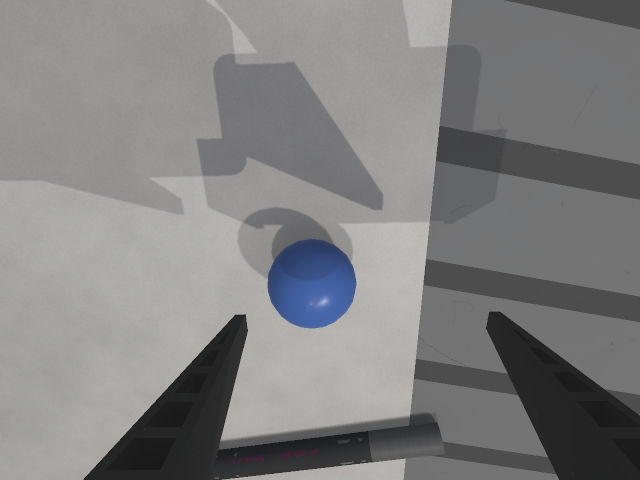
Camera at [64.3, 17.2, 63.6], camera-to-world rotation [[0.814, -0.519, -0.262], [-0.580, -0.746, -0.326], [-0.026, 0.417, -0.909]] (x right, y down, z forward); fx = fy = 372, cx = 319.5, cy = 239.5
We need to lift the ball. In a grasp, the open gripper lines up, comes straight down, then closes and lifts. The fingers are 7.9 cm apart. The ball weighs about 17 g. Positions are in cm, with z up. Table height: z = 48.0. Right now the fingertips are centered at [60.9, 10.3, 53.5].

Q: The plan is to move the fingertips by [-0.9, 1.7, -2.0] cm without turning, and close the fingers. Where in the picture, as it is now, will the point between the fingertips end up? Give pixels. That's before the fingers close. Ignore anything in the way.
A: [314, 267]

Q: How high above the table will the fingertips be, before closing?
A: 3.5 cm

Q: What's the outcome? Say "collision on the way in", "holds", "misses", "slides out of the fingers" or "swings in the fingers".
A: misses
